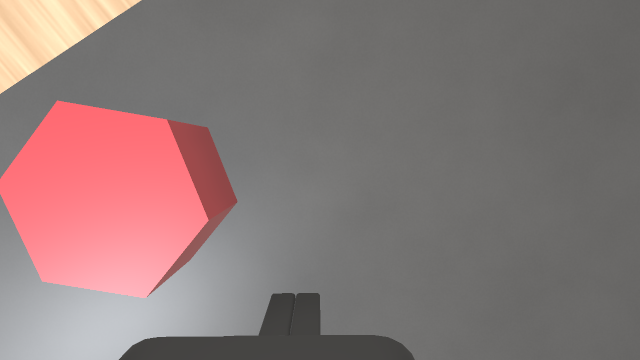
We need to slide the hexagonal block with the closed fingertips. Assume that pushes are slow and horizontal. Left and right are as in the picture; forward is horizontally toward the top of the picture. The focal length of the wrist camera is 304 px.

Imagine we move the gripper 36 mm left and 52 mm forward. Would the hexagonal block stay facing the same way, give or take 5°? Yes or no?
No

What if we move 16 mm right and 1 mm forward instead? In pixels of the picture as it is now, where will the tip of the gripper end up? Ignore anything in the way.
(336, 309)
